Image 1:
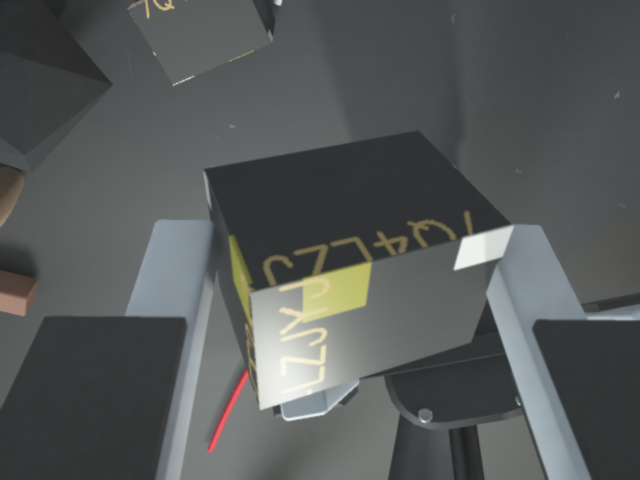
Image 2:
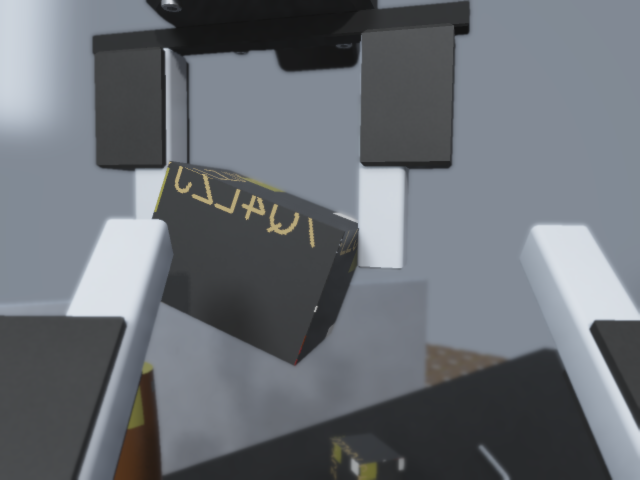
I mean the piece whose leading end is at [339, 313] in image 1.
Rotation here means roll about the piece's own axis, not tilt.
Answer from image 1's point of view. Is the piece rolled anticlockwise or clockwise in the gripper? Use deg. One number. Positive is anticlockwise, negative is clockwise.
20
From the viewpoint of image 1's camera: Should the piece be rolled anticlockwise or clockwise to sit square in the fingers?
clockwise
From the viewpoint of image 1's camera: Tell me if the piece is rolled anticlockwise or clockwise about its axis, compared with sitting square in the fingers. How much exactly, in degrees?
anticlockwise, 20°
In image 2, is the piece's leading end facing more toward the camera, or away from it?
toward
